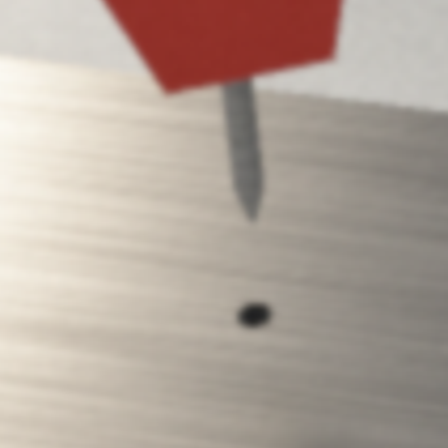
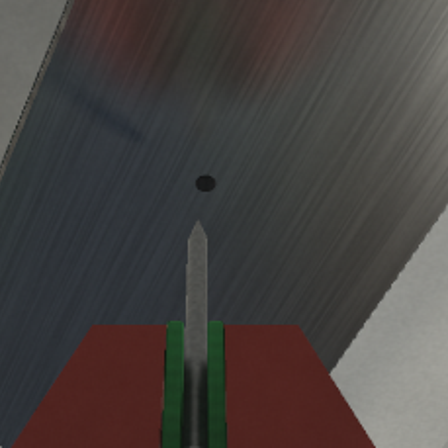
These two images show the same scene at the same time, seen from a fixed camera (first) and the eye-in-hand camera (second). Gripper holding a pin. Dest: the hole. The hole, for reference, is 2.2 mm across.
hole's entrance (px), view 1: (254, 315)
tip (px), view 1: (253, 222)
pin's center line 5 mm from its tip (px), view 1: (245, 158)
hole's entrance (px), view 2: (205, 183)
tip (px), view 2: (198, 221)
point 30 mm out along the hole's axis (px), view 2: (204, 443)
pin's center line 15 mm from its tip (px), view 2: (196, 345)
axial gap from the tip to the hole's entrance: 6.6 mm
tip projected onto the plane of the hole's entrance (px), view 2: (198, 179)
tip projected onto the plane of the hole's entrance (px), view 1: (262, 305)
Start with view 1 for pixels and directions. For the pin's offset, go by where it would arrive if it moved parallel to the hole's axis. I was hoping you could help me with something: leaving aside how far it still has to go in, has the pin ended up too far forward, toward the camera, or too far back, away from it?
back
